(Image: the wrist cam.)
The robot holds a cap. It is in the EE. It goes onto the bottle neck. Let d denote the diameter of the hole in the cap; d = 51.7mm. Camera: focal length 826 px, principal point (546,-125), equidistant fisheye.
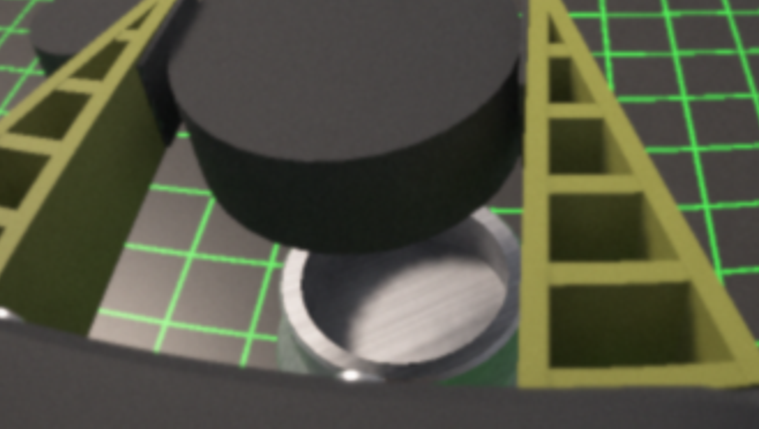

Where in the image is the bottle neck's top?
(403,275)
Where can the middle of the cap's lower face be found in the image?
(359,127)
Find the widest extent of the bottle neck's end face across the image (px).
243 px
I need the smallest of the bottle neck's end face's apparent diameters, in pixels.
190 px
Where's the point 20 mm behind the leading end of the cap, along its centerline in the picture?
(342,34)
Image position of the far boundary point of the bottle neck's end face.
(384,189)
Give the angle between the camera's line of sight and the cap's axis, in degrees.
48 degrees
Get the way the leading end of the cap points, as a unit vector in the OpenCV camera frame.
[0.00, 0.90, 0.44]
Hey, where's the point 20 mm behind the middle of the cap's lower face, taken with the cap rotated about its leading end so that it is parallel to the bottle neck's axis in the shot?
(343,34)
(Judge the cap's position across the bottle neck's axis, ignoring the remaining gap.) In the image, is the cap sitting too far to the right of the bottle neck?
No
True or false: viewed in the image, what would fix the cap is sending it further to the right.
True
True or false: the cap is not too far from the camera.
False
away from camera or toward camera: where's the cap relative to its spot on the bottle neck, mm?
away from camera, 4.0 mm
